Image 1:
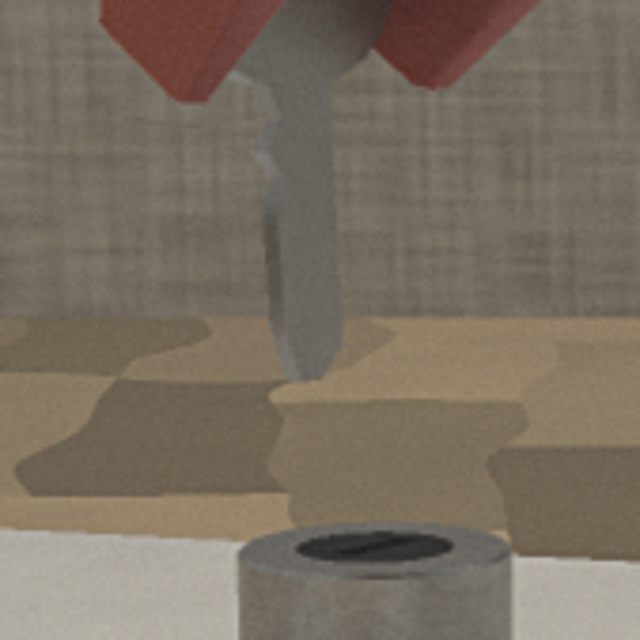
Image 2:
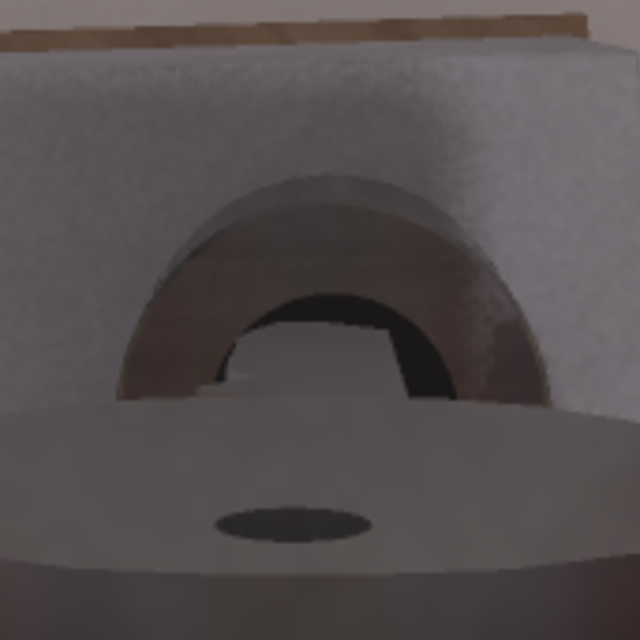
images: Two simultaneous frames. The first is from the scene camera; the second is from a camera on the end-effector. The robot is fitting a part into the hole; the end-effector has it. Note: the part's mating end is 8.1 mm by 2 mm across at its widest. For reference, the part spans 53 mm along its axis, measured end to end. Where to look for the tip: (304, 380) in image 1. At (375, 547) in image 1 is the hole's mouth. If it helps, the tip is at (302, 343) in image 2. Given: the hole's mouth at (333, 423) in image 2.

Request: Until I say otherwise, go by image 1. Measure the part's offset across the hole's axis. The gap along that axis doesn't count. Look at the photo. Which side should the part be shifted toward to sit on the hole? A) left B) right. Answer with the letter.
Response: B
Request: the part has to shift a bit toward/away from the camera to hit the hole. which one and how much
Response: toward, 3.8 mm
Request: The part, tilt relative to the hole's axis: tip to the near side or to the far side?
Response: near side
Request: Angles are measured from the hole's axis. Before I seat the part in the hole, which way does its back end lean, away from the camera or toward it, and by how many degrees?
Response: Away from the camera, by 2 degrees.
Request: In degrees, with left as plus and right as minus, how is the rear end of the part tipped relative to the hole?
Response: +2°
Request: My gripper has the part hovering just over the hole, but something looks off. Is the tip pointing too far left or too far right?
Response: Too far right.
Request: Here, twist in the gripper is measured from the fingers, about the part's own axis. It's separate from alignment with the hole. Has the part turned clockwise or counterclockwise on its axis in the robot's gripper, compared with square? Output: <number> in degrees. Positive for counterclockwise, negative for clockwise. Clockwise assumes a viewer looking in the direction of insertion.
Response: 0
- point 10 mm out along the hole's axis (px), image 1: (373, 439)
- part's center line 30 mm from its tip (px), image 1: (286, 48)
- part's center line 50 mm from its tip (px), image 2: (292, 612)
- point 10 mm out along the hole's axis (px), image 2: (335, 467)
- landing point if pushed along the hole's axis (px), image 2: (303, 295)
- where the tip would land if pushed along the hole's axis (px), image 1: (308, 540)
